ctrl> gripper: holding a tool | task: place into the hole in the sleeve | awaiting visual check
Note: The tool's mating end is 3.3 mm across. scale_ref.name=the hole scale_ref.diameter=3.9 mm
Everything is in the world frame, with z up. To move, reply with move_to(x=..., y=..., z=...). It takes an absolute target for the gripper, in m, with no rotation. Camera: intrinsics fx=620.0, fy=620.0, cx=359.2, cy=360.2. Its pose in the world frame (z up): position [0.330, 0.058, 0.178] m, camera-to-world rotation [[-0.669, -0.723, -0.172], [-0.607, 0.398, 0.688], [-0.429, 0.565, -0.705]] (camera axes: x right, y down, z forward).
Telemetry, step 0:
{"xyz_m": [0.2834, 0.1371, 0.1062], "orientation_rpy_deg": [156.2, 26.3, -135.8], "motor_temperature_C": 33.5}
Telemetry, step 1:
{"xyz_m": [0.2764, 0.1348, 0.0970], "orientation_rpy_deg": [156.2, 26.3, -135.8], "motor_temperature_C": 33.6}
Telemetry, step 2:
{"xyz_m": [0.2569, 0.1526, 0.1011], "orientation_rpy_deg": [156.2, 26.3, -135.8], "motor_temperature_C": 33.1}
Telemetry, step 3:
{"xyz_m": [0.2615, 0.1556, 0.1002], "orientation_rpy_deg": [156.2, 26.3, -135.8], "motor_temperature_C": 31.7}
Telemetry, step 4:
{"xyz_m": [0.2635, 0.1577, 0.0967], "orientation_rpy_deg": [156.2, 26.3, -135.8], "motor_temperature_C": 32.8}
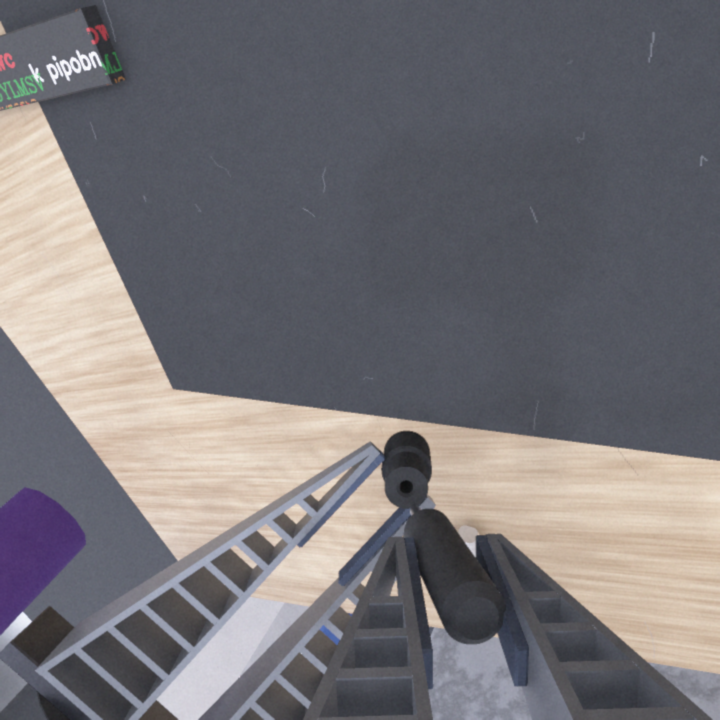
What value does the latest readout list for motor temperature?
32.8 C

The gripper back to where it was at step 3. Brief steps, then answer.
Now at [0.2635, 0.1577, 0.0967]
Move by [-0.0020, -0.0021, 0.0035]
x: 0.2635 - 0.0020 = 0.2615
y: 0.1577 - 0.0021 = 0.1556
z: 0.0967 + 0.0035 = 0.1002
Answer: move_to(x=0.2615, y=0.1556, z=0.1002)

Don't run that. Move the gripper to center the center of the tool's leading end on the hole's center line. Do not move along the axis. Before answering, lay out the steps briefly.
Now at [0.2635, 0.1577, 0.0967]
Move by [0.0047, -0.0012, -0.0015]
x: 0.2635 + 0.0047 = 0.2682
y: 0.1577 - 0.0012 = 0.1565
z: 0.0967 - 0.0015 = 0.0952
Answer: move_to(x=0.2682, y=0.1565, z=0.0952)
